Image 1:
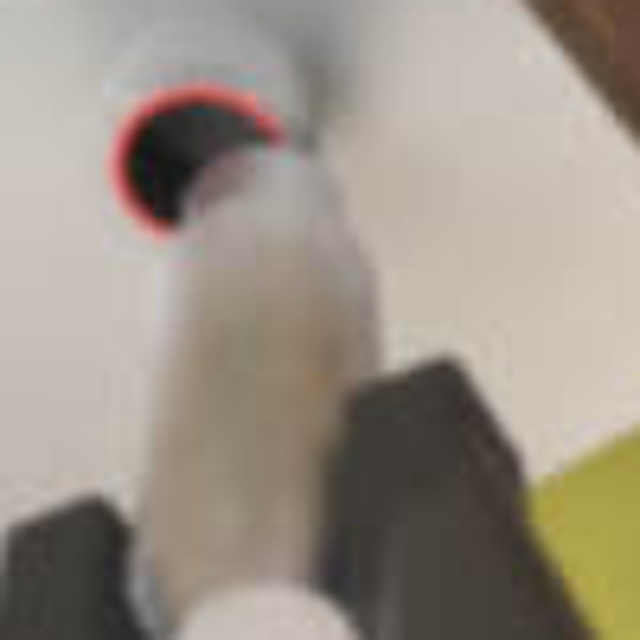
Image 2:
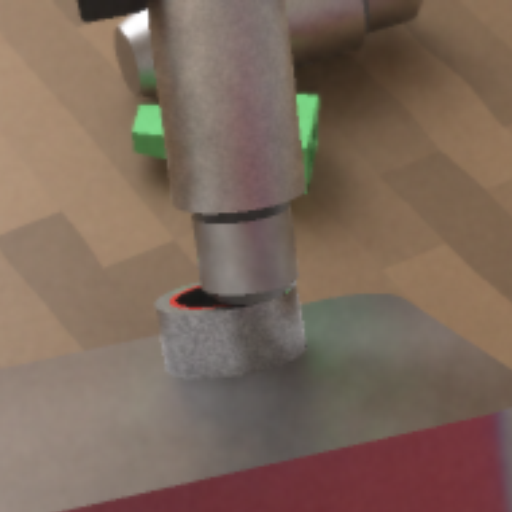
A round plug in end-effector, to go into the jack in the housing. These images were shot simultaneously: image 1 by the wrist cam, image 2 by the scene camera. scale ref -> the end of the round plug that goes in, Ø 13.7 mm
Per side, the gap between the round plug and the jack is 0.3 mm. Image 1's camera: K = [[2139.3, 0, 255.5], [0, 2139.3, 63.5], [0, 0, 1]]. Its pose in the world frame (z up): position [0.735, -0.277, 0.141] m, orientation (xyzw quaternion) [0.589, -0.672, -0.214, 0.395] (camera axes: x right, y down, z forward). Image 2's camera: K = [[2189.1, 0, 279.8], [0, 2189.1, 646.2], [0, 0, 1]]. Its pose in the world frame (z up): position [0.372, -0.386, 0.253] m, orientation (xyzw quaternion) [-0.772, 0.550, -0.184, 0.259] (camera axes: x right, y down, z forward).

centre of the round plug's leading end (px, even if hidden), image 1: [264, 201]
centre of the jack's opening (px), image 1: [201, 168]
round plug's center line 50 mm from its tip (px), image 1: [267, 595]
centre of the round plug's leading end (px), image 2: [251, 294]
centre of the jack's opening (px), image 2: [225, 293]
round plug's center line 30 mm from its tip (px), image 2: [224, 77]
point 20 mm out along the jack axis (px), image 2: [202, 152]
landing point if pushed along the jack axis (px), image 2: [251, 297]
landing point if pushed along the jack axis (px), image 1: [264, 198]
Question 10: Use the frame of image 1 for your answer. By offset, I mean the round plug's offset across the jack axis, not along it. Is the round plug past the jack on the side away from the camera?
Yes
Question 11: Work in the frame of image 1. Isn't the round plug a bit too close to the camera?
No
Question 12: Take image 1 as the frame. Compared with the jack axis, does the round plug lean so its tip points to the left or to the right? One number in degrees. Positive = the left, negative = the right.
3.1
